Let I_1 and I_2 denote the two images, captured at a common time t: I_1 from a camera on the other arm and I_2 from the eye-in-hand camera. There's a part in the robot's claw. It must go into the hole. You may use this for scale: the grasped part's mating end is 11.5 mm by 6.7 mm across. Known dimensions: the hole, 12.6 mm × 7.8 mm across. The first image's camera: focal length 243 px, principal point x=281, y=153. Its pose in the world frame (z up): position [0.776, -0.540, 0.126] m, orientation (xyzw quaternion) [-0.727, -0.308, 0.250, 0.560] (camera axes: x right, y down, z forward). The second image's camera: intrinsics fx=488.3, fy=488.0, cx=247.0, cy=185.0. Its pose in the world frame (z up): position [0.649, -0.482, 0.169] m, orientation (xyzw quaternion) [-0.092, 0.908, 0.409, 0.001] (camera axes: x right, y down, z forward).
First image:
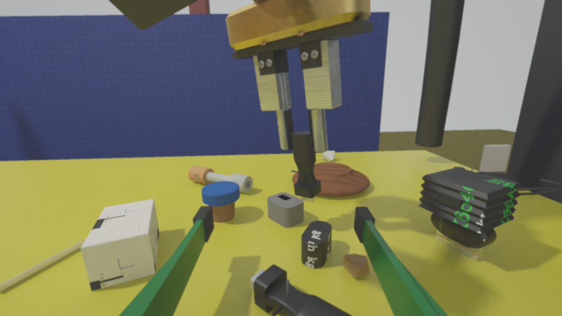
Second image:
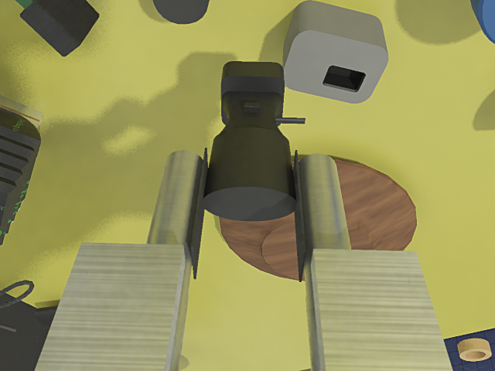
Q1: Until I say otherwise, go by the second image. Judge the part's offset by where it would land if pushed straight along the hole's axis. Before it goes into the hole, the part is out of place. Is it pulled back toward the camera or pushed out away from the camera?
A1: Pulled back

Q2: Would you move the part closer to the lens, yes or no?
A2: No

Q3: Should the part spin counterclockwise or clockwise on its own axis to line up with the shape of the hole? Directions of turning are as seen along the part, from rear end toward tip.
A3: clockwise

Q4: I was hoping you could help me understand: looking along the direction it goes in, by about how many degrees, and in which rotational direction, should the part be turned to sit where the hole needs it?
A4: 12° clockwise

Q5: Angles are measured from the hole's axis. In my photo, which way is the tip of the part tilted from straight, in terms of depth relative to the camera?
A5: Away from the camera

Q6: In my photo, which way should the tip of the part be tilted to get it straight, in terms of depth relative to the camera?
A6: Toward the camera
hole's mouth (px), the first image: x=284, y=197
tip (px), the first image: x=308, y=199
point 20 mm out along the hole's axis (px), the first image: x=284, y=178
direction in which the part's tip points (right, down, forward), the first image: [0.13, 0.95, 0.30]
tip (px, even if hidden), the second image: x=253, y=76
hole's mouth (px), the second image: x=343, y=79
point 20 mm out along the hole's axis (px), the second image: x=347, y=114
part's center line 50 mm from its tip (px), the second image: x=250, y=168
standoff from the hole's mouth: 8 mm
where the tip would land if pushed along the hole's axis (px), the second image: x=254, y=62
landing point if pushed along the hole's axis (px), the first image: x=308, y=207
